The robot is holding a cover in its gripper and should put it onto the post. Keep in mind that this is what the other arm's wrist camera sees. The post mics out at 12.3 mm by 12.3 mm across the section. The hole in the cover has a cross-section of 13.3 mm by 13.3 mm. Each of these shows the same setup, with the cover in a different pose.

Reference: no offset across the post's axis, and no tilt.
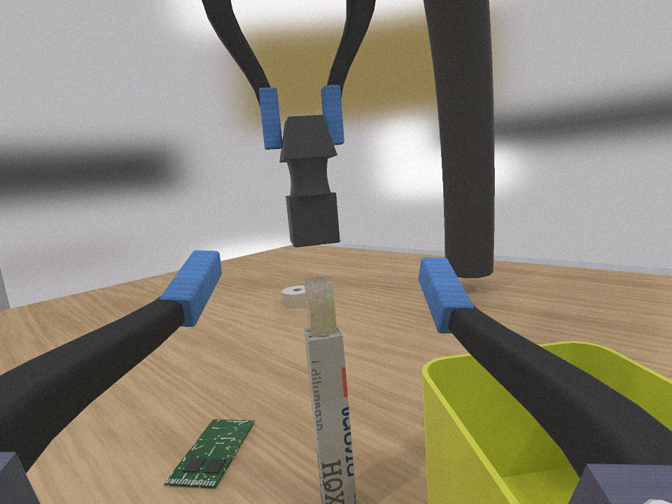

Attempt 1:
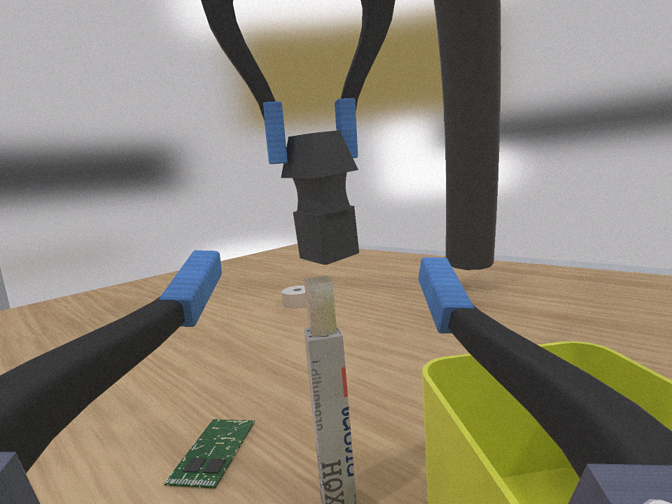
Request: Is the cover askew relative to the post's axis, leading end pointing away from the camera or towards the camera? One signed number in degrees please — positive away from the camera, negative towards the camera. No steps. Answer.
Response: 5.1
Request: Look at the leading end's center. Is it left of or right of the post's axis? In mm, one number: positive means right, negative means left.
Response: 6.6
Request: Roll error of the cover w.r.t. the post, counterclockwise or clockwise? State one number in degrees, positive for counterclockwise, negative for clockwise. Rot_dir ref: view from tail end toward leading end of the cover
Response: 27.3
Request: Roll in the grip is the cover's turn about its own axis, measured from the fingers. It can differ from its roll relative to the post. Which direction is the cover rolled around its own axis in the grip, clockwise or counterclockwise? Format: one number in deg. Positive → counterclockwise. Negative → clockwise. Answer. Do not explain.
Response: 27.4
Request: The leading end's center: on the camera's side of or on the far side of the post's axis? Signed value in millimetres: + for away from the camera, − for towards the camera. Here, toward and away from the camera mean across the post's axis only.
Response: -1.4
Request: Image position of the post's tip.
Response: [317, 280]

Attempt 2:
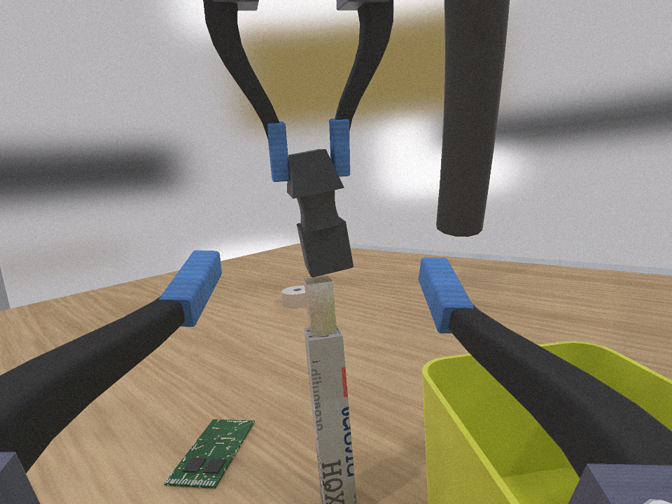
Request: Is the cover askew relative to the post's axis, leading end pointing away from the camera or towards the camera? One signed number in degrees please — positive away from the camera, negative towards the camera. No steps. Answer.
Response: 5.9
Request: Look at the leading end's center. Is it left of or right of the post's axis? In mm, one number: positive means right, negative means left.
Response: 5.9
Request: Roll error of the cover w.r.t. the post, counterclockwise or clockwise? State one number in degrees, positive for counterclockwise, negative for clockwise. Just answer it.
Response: 0.0
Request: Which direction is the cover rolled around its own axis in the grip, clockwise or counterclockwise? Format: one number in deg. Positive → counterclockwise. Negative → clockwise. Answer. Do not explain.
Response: 0.3
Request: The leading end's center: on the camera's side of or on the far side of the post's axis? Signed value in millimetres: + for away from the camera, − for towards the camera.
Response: 5.9
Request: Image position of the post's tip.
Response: [317, 280]

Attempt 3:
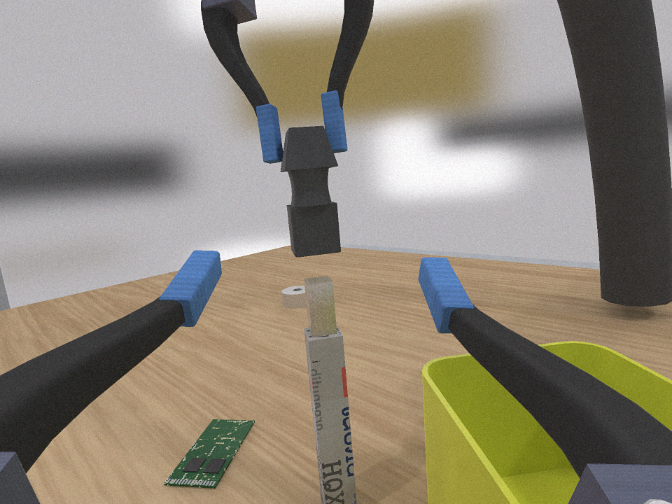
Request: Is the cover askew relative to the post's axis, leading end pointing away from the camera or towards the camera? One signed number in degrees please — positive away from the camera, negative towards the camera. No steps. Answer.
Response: 0.1
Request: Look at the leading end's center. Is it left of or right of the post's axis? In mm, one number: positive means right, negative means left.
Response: 0.1
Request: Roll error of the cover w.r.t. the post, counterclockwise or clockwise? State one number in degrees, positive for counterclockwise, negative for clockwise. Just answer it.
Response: 0.0
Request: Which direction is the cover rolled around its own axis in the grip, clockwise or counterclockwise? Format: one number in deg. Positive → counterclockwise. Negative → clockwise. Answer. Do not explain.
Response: 25.0
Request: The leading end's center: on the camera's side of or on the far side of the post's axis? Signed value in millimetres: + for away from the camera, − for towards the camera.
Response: 0.0
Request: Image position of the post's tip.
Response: [317, 280]

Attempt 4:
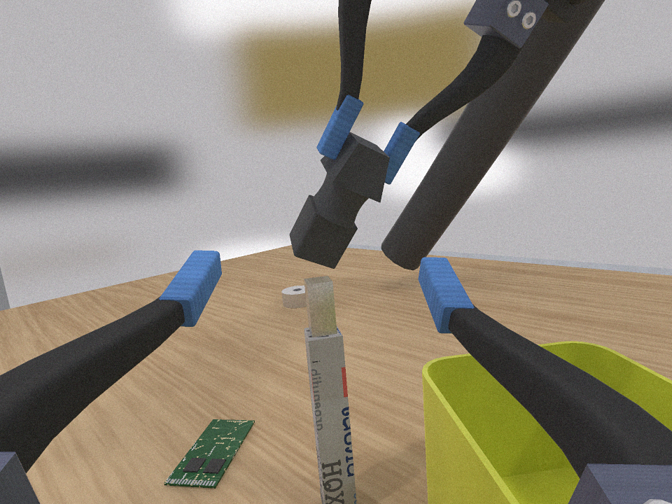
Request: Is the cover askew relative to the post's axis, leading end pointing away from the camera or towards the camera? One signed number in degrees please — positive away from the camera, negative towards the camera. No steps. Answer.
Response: 18.2
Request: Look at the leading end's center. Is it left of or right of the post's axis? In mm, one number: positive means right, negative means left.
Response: -1.8
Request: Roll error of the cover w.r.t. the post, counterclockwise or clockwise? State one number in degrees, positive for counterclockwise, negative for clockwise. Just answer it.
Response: 4.7
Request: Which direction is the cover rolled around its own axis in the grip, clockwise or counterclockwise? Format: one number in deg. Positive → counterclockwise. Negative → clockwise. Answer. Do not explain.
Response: 0.0
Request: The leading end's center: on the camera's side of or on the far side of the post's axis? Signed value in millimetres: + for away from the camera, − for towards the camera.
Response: -0.7
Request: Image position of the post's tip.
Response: [317, 280]

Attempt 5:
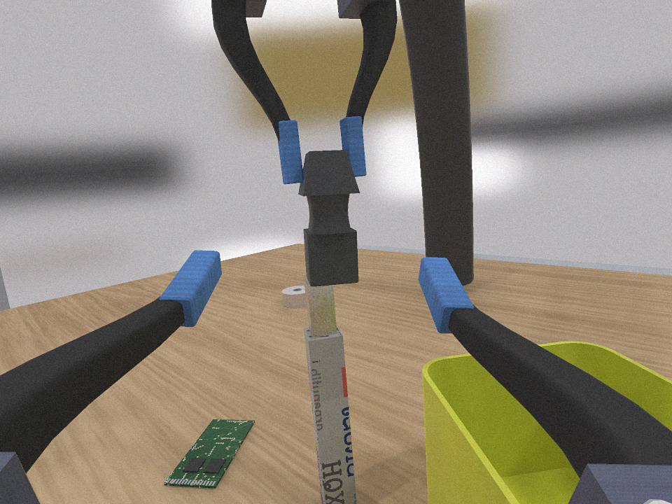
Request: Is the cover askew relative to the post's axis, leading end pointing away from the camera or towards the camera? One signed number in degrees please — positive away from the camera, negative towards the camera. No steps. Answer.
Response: 0.0
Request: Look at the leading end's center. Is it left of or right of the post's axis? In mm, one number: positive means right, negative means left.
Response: 6.4
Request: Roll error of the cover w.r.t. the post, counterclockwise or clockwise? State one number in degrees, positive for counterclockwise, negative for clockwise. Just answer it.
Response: -2.2
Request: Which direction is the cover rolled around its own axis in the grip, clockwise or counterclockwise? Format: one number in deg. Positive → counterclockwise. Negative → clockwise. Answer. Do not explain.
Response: -8.0
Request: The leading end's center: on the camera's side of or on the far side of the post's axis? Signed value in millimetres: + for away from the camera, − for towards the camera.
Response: -11.9
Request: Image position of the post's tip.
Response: [317, 280]

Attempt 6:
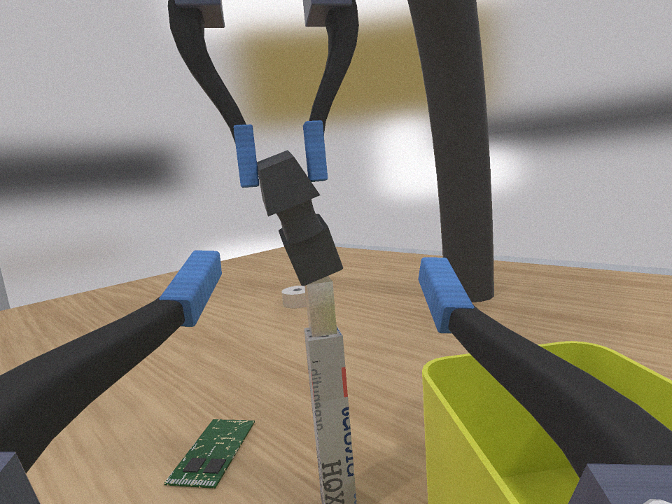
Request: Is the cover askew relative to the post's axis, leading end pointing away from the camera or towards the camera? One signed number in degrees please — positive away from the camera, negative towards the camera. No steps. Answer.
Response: 16.0
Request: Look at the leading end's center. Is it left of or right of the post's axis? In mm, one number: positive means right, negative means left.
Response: 0.8
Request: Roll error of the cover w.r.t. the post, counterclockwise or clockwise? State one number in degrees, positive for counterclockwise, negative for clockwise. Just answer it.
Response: 0.0
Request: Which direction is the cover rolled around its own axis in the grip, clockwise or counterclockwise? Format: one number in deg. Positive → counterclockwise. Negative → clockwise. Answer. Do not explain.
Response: 2.1
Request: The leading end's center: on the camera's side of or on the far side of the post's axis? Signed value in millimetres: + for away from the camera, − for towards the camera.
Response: 1.4
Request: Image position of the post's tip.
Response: [317, 280]

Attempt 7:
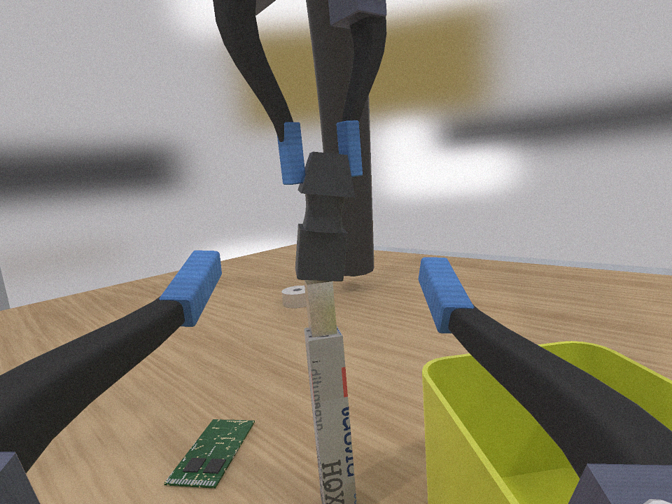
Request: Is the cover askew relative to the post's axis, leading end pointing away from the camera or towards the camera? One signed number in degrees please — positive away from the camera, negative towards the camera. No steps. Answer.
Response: 1.4
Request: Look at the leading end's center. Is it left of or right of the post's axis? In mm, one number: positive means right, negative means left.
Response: 0.4
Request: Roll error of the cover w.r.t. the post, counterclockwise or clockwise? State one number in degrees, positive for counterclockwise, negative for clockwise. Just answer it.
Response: -3.3
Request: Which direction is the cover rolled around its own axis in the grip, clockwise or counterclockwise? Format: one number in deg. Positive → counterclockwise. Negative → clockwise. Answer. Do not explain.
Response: -29.0
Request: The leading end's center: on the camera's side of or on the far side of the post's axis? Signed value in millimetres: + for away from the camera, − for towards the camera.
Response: -2.6
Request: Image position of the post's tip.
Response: [317, 280]
